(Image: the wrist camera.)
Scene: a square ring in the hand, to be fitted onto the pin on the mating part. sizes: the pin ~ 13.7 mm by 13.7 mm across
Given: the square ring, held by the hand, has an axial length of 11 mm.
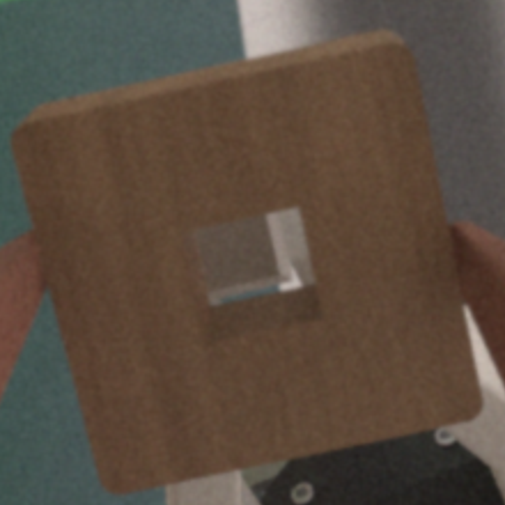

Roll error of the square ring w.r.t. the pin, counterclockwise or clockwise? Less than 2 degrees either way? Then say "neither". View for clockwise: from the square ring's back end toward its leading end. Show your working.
Across its leading end, its midline runs from [72, 282] to [432, 204]
Matched to the pin, that would run from [72, 283] to [432, 203]
So it's rolled about 0°
Final answer: neither
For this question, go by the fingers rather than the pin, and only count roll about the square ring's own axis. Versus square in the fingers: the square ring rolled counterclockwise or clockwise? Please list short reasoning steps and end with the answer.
Across its leading end, its midline runs from [72, 282] to [432, 204]
Square in the fingers, that would run from [67, 247] to [435, 240]
So it's rolled about 12° counterclockwise
Final answer: counterclockwise
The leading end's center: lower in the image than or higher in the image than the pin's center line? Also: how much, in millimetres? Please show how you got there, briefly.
Leading end at [251, 243], pin at [236, 247]
Gap along the axis ≈ 8.5 mm
Pushed straight on, it lands at [249, 232]
Its miss has a component of 15.5 px up in the image
Scale that way ≈ 7.1 px/mm
Offset = 15.5 / 7.1 = 2.2 mm
Final answer: 2.2 mm higher
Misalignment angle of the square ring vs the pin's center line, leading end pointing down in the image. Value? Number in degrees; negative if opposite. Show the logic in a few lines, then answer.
Leading end at [251, 243]
10 mm back along its center line: [252, 272]
If it were straight, that would be at [255, 259]
The difference has a component of 13.2 px down in the image
At about 8.2 px/mm, that's 13.2 / 8.2 = 1.6 mm
Its back end leans asin(1.6 / 10) = 9° that way, so its leading end points up in the image
Final answer: -9
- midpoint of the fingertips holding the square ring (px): [250, 247]
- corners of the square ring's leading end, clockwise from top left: [26, 107], [396, 25], [466, 374], [115, 448]
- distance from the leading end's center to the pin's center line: 2.8 mm
